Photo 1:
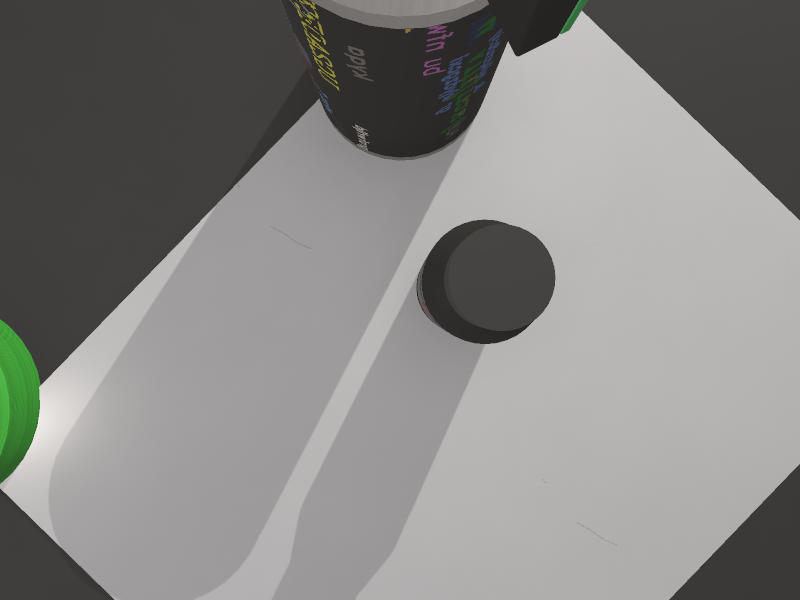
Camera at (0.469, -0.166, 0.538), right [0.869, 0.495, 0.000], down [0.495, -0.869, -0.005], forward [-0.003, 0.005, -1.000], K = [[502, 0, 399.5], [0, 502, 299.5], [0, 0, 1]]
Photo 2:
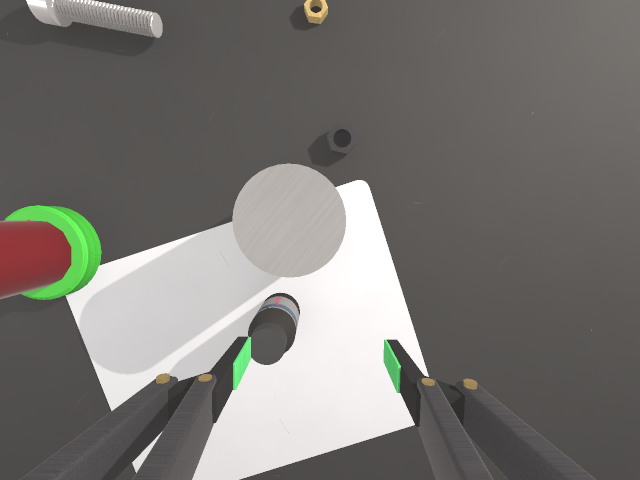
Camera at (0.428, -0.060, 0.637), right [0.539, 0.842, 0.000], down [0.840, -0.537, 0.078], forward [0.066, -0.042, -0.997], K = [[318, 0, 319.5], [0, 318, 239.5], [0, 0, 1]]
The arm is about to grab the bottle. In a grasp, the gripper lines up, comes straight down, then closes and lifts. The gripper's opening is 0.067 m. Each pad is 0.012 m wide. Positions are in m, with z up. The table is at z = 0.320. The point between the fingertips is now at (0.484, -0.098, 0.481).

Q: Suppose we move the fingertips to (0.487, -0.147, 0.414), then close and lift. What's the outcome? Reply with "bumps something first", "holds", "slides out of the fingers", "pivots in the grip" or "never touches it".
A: never touches it
